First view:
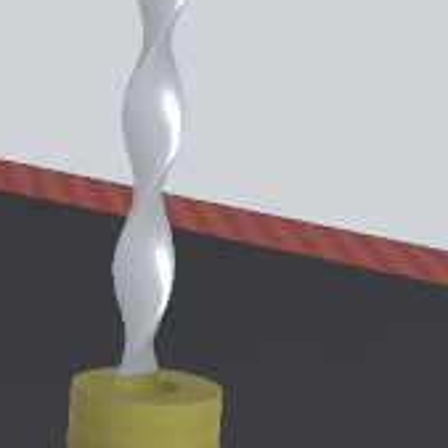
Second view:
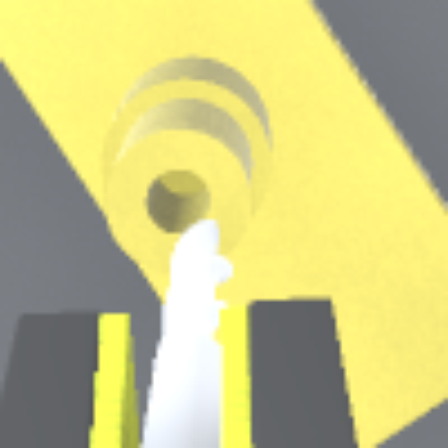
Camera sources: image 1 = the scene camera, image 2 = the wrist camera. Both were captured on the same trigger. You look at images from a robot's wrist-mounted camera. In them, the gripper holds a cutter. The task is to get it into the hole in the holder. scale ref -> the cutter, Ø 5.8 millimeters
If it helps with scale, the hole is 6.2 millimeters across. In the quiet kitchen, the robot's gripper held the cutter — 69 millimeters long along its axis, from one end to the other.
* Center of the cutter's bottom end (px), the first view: (137, 370)
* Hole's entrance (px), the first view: (146, 385)
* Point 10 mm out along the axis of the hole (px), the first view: (154, 280)
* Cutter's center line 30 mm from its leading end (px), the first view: (156, 55)
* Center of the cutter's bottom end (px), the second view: (203, 247)
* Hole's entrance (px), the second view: (178, 201)
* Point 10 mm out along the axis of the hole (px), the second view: (173, 226)
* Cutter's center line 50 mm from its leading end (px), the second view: (187, 425)
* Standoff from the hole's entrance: 0 mm
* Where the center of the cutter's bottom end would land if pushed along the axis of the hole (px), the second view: (203, 246)
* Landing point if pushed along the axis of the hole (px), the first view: (137, 372)
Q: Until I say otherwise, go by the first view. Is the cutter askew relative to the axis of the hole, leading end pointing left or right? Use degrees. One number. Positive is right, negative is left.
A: 0.5
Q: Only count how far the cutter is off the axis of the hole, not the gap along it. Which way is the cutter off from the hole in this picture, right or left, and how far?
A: Left, 1 mm
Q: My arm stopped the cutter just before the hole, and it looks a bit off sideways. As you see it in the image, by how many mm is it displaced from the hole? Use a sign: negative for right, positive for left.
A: +1 mm
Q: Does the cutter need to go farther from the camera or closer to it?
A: Closer to the camera, by 5 mm.
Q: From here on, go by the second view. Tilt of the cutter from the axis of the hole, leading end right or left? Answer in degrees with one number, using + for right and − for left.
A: -0.5
